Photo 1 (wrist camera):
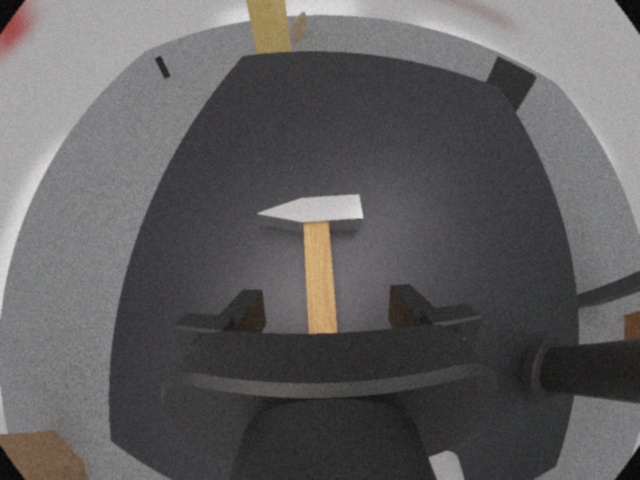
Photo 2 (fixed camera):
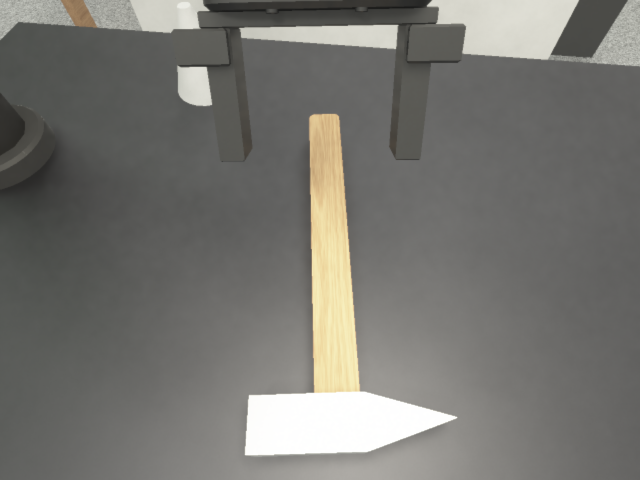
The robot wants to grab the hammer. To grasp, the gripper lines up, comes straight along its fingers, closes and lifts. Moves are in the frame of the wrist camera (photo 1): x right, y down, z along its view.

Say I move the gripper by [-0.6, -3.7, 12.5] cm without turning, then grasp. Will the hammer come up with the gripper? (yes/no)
yes

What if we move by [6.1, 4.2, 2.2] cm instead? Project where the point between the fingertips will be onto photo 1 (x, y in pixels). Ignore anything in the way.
[410, 348]

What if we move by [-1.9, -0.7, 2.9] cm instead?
[297, 283]

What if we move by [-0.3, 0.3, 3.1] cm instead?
[320, 297]

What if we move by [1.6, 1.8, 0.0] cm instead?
[355, 335]
